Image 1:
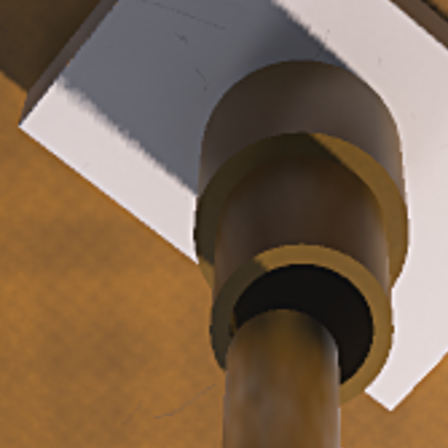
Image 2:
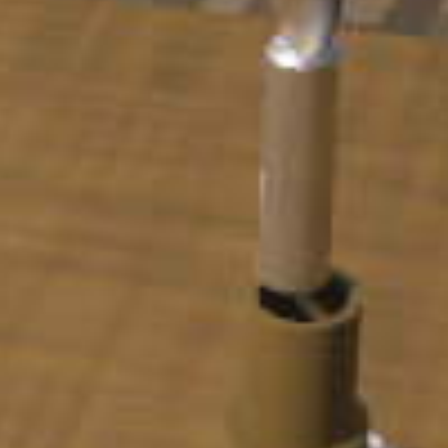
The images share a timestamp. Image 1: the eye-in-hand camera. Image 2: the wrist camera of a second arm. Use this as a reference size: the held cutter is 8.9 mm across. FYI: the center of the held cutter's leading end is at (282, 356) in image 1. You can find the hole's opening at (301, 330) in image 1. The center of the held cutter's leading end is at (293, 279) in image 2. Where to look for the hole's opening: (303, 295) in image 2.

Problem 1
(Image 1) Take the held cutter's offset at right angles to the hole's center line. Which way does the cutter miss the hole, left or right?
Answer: left
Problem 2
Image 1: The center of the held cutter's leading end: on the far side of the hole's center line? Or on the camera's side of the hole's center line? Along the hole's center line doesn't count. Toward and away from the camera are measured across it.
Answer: far side
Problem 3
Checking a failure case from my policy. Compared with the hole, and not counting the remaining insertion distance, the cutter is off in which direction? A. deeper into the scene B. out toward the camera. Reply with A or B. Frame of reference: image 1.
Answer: A
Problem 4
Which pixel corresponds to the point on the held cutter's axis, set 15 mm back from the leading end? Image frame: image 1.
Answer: (281, 443)
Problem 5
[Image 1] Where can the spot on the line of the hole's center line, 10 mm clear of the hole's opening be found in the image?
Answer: (301, 386)
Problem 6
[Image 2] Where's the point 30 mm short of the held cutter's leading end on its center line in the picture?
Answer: (302, 64)
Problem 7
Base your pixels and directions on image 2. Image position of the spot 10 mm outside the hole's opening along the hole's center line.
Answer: (306, 226)
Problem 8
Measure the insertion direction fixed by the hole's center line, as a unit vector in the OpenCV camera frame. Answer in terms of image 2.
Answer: [0.03, 0.74, 0.67]
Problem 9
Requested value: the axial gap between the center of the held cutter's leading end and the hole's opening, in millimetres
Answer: 1 mm
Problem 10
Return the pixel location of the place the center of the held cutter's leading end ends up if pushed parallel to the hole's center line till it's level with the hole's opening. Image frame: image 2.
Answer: (292, 286)
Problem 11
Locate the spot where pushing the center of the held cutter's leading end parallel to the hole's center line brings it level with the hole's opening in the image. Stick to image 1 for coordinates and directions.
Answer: (282, 350)
